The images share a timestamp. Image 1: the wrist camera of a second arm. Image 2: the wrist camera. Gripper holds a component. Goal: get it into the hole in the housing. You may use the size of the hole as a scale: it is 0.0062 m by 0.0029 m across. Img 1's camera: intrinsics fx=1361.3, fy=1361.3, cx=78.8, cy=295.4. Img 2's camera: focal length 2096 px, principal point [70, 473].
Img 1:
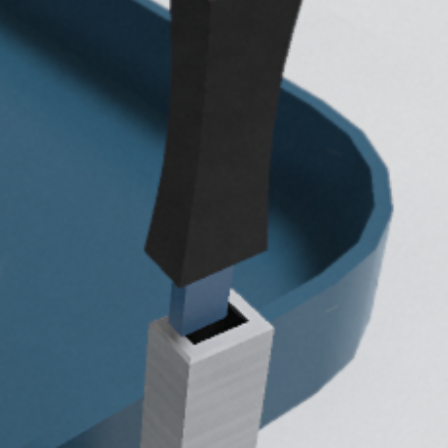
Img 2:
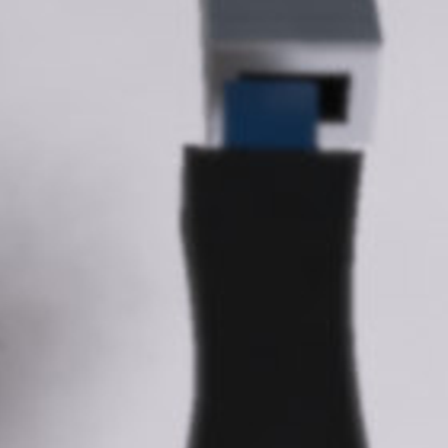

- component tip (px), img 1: [197, 320]
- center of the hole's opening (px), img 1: [211, 322]
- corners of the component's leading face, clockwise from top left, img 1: [167, 323], [213, 303], [226, 317], [180, 338]
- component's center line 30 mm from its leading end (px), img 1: [228, 65]
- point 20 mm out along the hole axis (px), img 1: [230, 153]
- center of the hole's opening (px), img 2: [293, 97]
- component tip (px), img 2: [268, 96]
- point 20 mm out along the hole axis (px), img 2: [314, 292]
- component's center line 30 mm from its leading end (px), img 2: [274, 443]
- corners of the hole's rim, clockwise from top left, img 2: [242, 75], [347, 76], [343, 120], [239, 118]
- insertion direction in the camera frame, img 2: [0.03, -0.64, 0.77]
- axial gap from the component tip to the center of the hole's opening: 0.6 mm
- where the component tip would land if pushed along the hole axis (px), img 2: [268, 90]
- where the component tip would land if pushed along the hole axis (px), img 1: [196, 325]
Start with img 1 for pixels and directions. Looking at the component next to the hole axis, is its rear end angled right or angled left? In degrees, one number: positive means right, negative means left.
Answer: 1
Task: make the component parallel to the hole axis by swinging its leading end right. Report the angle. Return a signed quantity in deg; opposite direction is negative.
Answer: 1
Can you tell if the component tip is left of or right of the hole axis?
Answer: left
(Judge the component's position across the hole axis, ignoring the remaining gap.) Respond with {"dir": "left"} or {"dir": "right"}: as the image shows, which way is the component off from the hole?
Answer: {"dir": "left"}
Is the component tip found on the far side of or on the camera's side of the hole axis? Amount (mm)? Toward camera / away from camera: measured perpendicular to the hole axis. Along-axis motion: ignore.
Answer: camera's side, 0.6 mm
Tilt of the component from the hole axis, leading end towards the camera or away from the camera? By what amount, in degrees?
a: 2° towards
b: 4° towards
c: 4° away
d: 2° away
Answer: c
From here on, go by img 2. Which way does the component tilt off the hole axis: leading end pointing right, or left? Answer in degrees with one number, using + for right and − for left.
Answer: 2
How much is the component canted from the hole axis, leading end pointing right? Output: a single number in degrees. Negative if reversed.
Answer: 2
